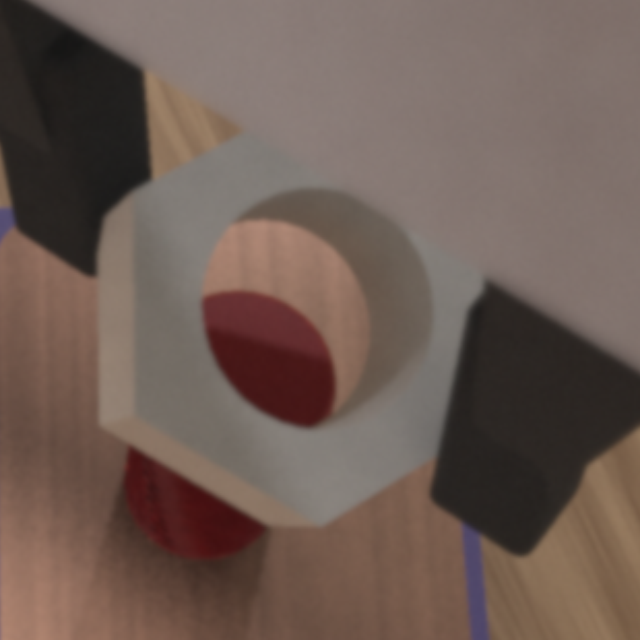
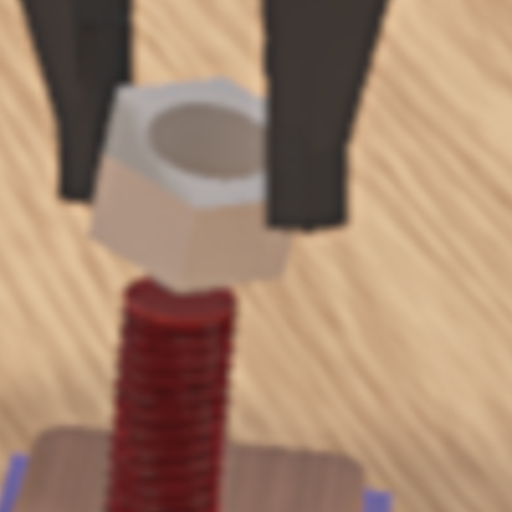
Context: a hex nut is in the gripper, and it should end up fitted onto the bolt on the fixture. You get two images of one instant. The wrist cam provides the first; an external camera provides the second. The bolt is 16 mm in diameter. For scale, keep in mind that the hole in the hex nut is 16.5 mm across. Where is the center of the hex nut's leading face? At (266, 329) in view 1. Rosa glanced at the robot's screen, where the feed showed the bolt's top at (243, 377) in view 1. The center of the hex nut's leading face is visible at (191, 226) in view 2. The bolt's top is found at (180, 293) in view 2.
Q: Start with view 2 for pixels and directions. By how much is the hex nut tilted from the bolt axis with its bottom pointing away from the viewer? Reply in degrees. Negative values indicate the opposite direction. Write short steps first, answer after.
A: If it were straight, the hex nut would be seen about 68° from end-on
It's seen about 54° from end-on
Its top leans 68 - 54 = 14° toward the viewer, so its bottom points away from the viewer
Answer: 14
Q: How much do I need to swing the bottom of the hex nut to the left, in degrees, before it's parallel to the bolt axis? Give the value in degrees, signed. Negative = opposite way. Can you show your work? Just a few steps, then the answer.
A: Bottom at (191, 226)
10 mm back along its center line: (205, 163)
If it were straight, that would be at (198, 153)
The difference has a component of 8.7 px to the right
At about 7.86 px/mm, that's 8.7 / 7.86 = 1.1 mm
Its top leans asin(1.1 / 10) = 6° that way, so its bottom points to the left
Answer: -6
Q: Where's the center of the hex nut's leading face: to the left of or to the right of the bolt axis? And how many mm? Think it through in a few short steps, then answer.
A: Bottom at (191, 226), bolt at (180, 293)
Gap along the axis ≈ 9.2 mm
Pushed straight on, it lands at (186, 291)
Its miss has a component of 5.3 px to the right
Scale that way ≈ 7.72 px/mm
Offset = 5.3 / 7.72 = 0.7 mm
Answer: Right, 0.7 mm
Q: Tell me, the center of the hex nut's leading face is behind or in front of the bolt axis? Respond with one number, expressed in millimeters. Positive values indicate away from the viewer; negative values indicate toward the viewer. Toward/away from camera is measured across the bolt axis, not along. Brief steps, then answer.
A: View 2: bottom at (191, 226), bolt at (180, 293)
View 1: bottom at (266, 329), bolt at (243, 377)
Let g be the gap along the axis, d the offset away from view 2's camera, and s the offset to the right in view 2
s ≈ 0.7 mm
In view 2 it looks 8.8 mm out along the axis: 0.92 g + 0.38 d = 8.8
In view 1 it looks 4.0 mm out along the axis: 0.34 g + 0.84 d + 0.41 s = 4.0
Solving: g = 9.3 mm, d = 0.7 mm
Answer: 0.7
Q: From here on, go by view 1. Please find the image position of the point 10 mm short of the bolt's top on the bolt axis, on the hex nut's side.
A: (259, 334)
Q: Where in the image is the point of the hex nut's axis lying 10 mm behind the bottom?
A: (304, 314)
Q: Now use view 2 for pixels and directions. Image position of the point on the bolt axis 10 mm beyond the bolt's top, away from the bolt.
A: (186, 221)
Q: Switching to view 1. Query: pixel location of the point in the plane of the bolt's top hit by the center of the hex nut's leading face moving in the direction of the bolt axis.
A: (250, 368)
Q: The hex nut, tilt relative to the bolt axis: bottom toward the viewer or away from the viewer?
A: Away
